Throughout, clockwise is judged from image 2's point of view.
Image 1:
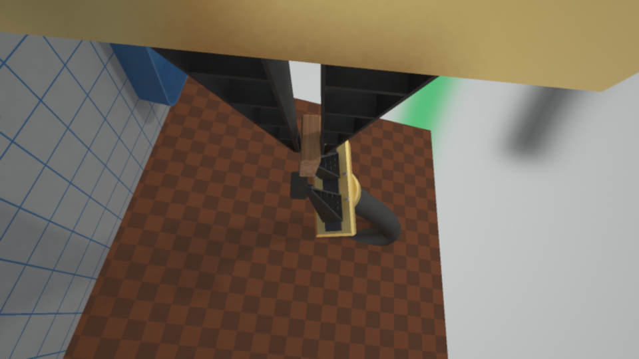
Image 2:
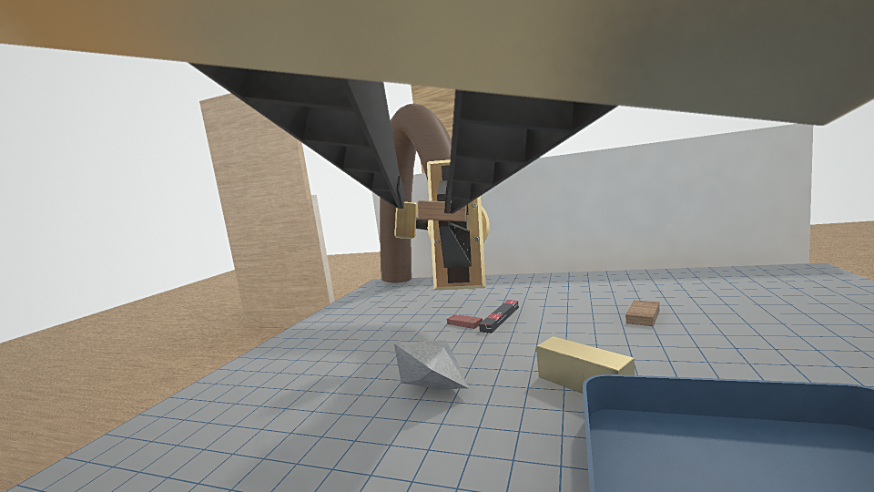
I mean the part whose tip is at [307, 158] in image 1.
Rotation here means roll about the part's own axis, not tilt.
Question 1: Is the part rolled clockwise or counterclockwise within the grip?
Clockwise
